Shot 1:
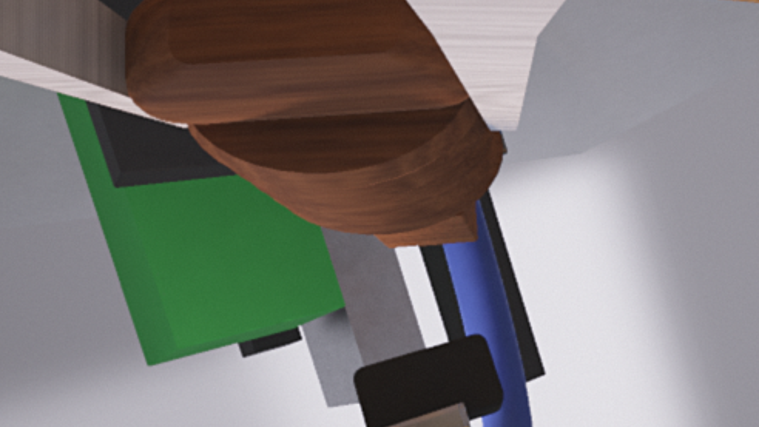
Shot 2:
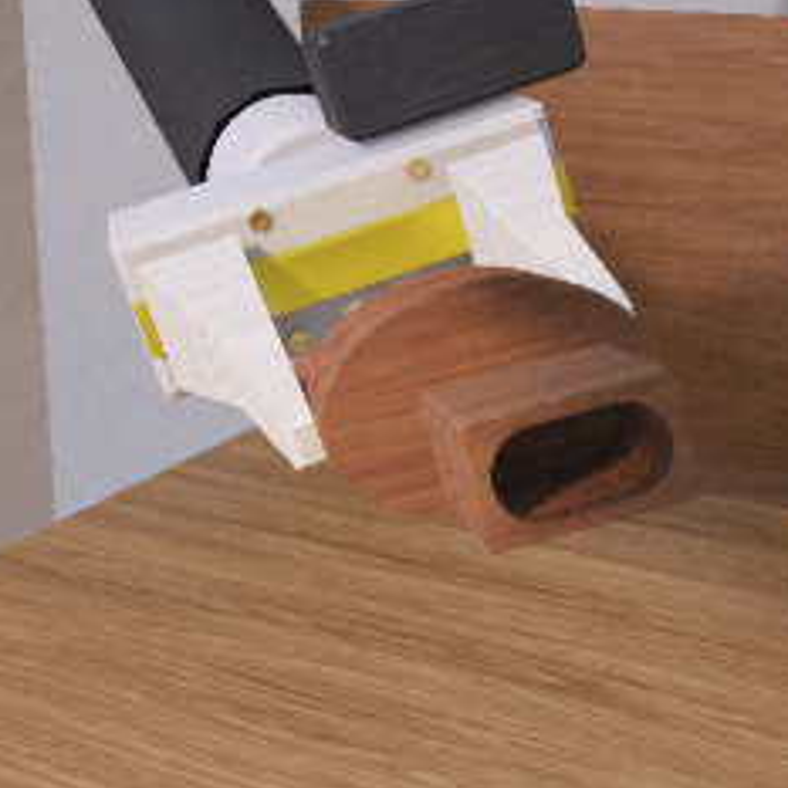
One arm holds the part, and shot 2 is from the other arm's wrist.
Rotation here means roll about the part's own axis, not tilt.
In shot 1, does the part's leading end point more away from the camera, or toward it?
away
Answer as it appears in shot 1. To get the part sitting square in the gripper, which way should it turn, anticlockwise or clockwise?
clockwise
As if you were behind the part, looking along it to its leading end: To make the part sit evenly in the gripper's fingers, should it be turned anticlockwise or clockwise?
clockwise
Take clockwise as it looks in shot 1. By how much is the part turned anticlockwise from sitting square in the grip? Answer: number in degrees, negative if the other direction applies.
5
